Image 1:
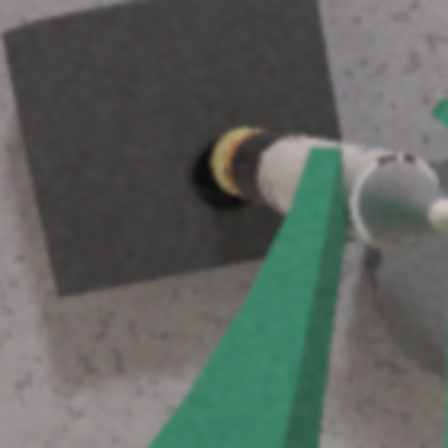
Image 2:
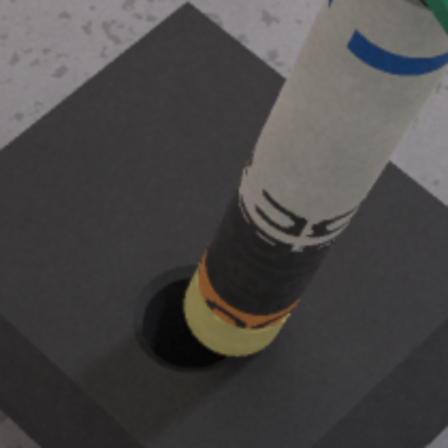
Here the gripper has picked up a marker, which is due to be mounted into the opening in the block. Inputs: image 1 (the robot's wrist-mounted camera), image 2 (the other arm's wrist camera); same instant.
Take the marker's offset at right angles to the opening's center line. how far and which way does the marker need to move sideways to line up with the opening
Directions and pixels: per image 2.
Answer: 5 mm left
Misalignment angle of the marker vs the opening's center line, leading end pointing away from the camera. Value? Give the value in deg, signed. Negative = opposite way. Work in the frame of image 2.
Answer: 9
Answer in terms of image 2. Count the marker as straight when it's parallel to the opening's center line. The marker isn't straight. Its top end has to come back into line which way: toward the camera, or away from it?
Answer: away
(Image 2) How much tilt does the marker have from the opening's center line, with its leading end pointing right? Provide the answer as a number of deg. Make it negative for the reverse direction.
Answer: -12
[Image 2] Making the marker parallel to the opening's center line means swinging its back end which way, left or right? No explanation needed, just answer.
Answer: Left
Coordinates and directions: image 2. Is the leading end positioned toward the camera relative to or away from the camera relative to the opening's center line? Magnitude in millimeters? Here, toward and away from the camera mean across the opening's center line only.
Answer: Toward, 1 mm
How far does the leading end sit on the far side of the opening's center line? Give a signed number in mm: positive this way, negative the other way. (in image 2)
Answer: -1
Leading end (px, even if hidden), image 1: [244, 161]
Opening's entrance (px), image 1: [226, 177]
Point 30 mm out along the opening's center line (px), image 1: [221, 210]
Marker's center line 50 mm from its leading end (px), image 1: [323, 182]
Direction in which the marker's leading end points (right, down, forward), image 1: [-0.39, -0.09, 0.92]
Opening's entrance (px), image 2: [193, 317]
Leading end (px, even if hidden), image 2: [232, 311]
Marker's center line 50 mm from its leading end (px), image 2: [334, 127]
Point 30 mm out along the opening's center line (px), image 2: [181, 182]
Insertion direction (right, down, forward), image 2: [0.01, 0.49, 0.87]
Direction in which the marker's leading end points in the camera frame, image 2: [-0.20, 0.35, 0.92]
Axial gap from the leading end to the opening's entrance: 3 mm
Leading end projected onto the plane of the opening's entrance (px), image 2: [232, 323]
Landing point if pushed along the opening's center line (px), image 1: [244, 158]
